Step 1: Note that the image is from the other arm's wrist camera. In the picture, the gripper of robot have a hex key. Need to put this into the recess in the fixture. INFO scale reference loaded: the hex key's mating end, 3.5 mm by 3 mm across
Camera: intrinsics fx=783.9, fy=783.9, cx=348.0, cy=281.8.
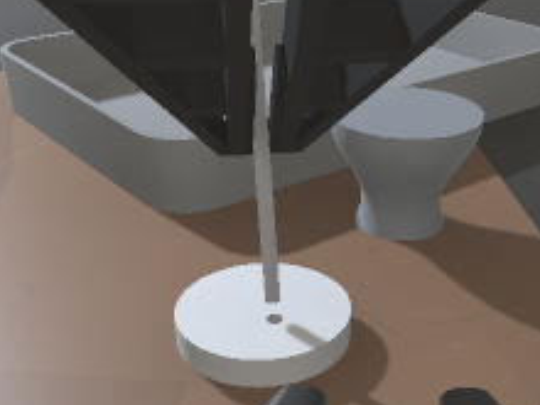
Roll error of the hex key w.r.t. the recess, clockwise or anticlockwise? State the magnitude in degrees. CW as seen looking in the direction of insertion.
Can't tell exactly from this view: probably between 21° clockwise and 40° anticlockwise. A closer look or another angle would help.
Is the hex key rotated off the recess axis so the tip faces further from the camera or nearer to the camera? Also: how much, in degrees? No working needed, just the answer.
9° nearer
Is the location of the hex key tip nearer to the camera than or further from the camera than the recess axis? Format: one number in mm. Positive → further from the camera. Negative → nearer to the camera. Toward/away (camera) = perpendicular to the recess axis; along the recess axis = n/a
1
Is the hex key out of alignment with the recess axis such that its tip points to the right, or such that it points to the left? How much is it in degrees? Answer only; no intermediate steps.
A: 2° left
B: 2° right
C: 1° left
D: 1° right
B
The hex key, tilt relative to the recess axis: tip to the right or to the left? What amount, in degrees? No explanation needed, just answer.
2° right
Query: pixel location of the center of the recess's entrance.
(274, 318)
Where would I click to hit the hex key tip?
(272, 300)
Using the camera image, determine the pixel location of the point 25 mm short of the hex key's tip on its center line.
(263, 181)
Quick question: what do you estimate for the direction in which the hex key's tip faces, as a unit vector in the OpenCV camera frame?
[0.03, 0.92, 0.38]
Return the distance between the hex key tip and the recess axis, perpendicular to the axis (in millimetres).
1
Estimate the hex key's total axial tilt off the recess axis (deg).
9
